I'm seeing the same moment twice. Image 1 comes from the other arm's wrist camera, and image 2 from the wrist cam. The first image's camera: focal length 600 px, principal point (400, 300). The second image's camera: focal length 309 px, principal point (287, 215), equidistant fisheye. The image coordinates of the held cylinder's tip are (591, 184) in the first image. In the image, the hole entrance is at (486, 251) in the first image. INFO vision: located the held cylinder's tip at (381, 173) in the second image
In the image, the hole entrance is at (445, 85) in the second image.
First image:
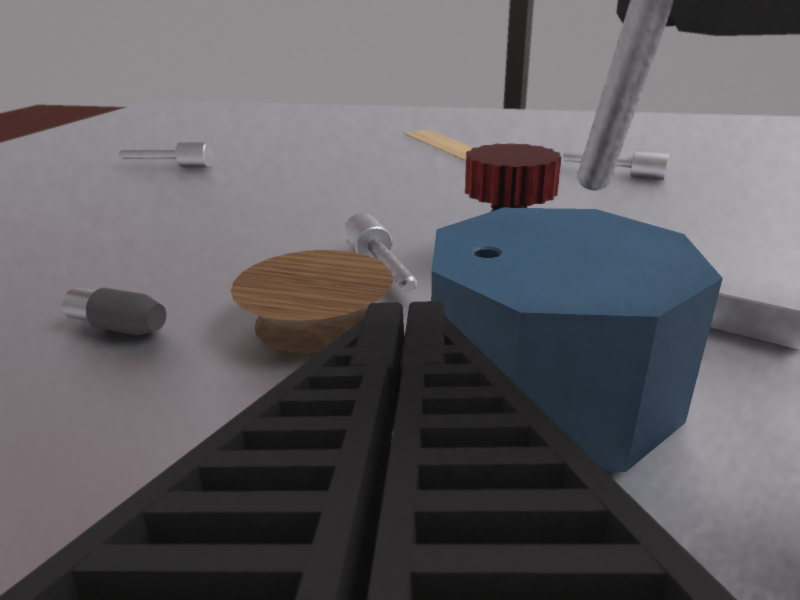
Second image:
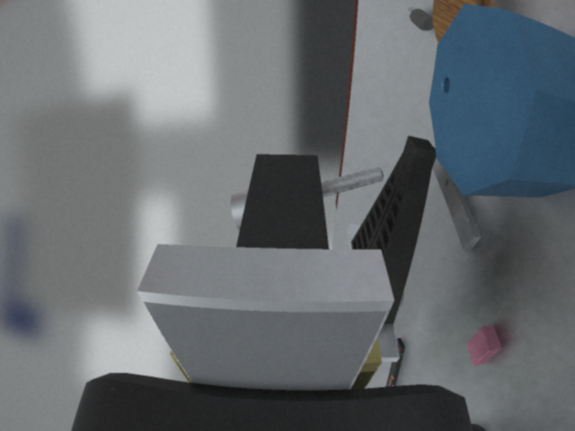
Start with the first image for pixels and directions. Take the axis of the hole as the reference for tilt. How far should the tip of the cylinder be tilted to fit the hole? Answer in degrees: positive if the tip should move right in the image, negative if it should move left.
+8°
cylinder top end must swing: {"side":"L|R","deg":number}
{"side":"L","deg":8}
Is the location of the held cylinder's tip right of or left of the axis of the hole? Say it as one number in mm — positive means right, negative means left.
+21.5
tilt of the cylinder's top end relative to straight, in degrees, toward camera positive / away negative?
+14°
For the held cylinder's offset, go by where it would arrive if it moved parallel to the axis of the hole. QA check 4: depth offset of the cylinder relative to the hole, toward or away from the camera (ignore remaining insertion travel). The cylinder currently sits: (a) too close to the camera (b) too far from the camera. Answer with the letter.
a
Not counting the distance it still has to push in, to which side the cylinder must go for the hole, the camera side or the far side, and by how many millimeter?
To the far side, 33.1 mm.
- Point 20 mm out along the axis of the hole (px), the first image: (490, 178)
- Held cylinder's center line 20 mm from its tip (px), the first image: (625, 82)
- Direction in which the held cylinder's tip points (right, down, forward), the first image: [-0.07, 0.73, 0.68]
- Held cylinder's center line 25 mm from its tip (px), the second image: (323, 189)
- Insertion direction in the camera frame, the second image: [1.00, 0.00, -0.02]
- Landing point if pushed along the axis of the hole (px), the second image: (444, 175)
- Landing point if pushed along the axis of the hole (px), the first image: (573, 318)
